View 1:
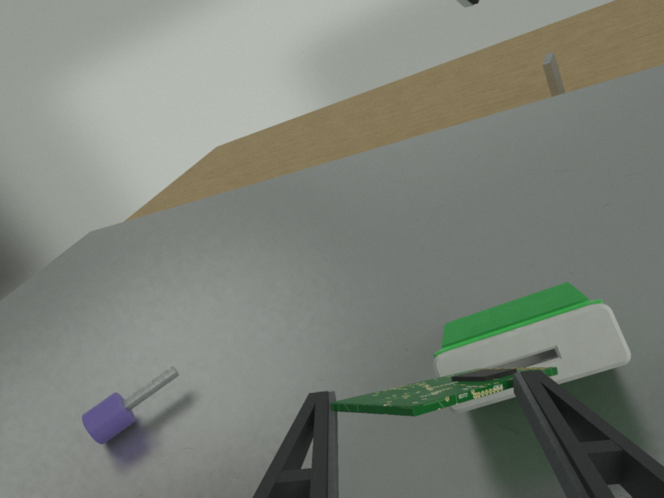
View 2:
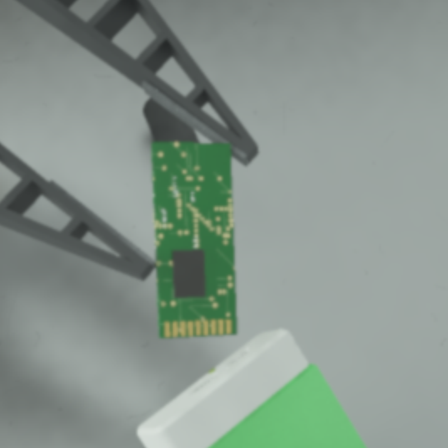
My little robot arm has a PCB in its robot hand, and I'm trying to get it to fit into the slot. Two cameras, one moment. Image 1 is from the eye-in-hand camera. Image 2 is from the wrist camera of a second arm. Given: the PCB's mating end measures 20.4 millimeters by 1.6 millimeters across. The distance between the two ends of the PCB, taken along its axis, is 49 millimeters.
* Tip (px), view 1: [515, 371]
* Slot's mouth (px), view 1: [514, 366]
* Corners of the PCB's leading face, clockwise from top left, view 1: [477, 368], [557, 366], [558, 374], [478, 375]
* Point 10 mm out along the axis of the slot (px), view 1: [515, 370]
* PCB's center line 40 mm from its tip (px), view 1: [401, 400]
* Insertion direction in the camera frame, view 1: [0.31, 0.11, 0.94]
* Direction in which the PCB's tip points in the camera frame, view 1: [0.75, 0.02, 0.66]
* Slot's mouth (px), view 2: [220, 370]
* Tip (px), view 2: [198, 336]
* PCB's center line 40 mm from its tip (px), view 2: [192, 177]
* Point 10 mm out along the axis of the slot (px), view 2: [199, 338]
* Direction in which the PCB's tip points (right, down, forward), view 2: [0.03, 1.00, 0.06]
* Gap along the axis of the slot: 10 mm
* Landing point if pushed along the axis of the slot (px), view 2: [219, 370]
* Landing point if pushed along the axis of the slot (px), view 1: [515, 366]
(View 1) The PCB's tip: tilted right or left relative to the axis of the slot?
Right
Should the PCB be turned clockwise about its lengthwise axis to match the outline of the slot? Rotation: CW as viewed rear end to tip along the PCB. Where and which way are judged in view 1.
No
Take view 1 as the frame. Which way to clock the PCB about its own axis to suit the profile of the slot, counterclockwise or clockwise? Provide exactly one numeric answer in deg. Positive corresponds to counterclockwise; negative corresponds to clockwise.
13
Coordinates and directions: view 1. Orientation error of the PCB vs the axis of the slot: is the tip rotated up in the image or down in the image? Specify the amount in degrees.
Up, 4 degrees
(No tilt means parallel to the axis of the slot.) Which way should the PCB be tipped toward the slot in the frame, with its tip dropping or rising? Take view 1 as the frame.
dropping
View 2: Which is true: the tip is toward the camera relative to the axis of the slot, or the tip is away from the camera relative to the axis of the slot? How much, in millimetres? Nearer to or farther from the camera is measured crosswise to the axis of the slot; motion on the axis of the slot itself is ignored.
0 mm
